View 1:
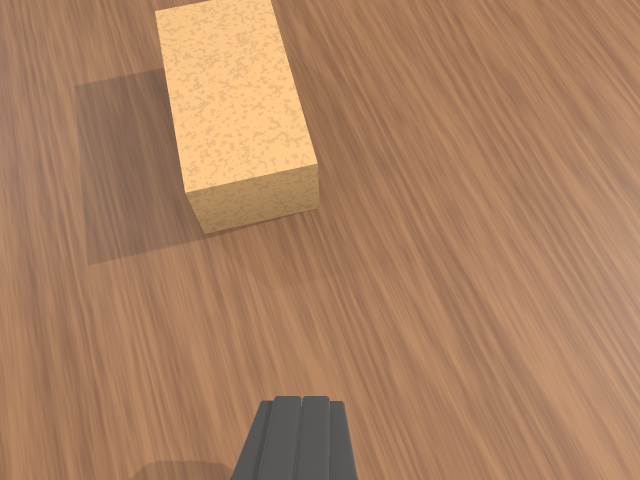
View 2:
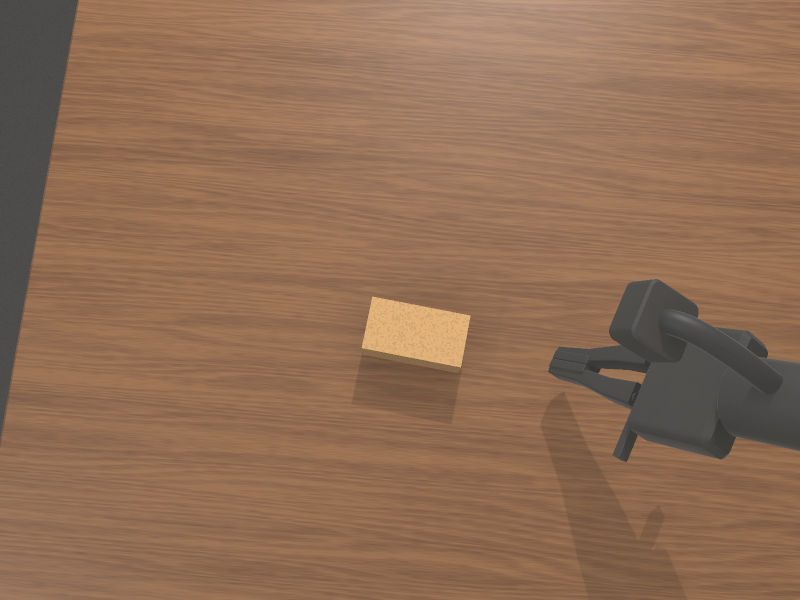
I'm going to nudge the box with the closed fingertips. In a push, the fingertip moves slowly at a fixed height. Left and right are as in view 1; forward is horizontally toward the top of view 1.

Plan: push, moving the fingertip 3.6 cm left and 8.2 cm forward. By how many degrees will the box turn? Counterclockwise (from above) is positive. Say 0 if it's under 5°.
-20

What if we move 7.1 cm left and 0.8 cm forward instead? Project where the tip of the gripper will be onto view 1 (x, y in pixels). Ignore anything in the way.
[19, 391]

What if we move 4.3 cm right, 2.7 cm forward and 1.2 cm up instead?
[479, 300]
